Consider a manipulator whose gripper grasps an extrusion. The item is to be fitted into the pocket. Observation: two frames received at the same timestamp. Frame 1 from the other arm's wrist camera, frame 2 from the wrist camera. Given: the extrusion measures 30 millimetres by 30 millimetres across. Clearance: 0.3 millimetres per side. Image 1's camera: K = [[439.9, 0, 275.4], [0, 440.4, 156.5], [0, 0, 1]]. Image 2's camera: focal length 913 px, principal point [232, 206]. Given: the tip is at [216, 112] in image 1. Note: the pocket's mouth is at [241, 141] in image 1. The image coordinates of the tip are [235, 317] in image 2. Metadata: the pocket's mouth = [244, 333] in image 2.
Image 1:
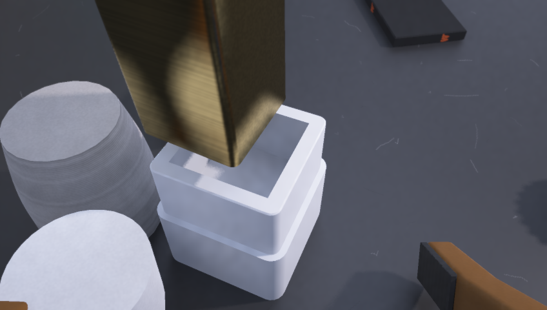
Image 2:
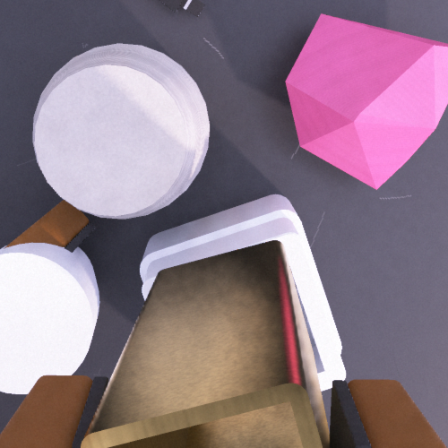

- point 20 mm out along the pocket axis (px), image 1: [237, 89]
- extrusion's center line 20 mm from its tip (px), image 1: [206, 55]
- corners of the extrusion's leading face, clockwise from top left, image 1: [201, 66], [288, 95], [236, 169], [140, 131]
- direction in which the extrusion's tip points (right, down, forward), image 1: [0.02, 0.63, 0.78]
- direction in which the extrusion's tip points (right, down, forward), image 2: [0.02, -0.16, 0.99]
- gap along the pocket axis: 9 mm
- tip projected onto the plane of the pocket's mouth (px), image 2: [234, 306]
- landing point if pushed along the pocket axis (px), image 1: [219, 135]

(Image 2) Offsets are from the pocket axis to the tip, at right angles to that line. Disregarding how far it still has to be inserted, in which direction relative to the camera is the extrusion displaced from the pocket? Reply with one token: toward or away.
toward

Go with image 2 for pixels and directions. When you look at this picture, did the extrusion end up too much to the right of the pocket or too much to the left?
left

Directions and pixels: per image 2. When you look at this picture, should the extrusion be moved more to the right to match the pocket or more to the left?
right

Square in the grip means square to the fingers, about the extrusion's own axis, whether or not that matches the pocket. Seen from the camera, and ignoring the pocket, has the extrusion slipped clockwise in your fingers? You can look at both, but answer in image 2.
No

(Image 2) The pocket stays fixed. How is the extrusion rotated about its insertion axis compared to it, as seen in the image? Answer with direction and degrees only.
clockwise 3 degrees

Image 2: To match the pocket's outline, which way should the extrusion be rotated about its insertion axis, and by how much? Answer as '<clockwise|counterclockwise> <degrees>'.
counterclockwise 3
